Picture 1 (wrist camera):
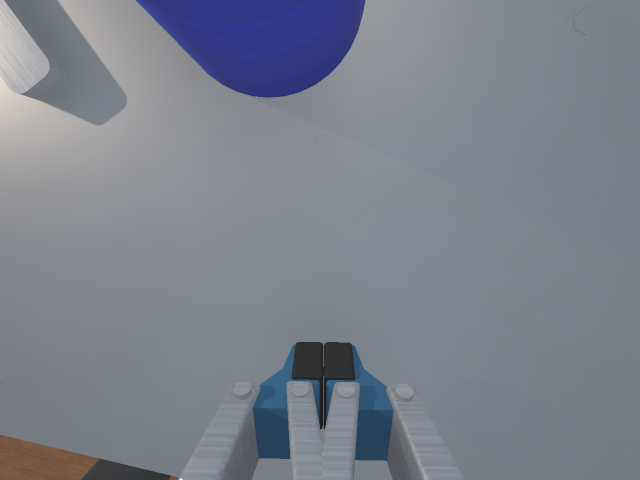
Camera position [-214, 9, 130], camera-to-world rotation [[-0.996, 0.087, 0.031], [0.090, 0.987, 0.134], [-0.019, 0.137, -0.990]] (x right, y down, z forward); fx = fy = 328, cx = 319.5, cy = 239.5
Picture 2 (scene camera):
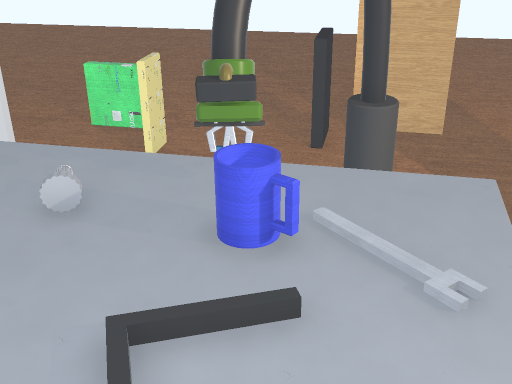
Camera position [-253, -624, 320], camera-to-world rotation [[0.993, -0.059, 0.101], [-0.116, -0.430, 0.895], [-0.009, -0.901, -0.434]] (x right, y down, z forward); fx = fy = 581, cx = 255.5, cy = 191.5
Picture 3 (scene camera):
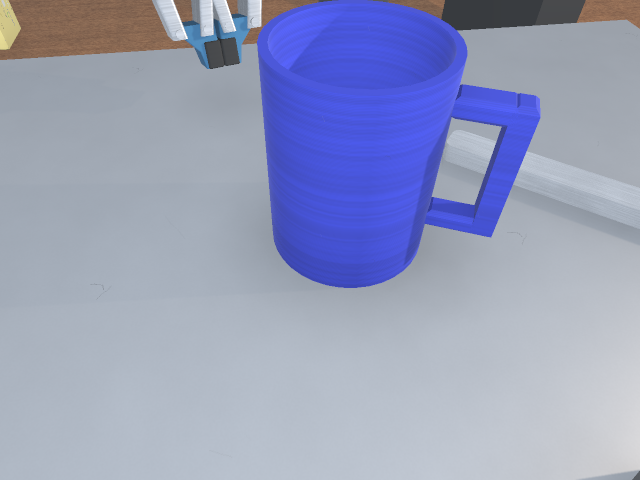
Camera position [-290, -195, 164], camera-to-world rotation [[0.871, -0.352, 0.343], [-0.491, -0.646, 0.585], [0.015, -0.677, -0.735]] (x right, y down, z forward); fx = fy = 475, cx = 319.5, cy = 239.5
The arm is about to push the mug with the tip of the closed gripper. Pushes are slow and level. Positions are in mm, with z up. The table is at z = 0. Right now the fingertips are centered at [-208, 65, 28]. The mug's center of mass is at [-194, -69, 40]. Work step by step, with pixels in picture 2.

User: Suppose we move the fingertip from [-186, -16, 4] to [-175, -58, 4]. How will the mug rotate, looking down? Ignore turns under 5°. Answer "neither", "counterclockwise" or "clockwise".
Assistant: Center of mass: [252, 201]
Path: [254, 208] to [268, 224]
Looking along the push, its line passes 21 mm left of the center of mass.
Pushing on the left turns it clockwise.
Answer: clockwise
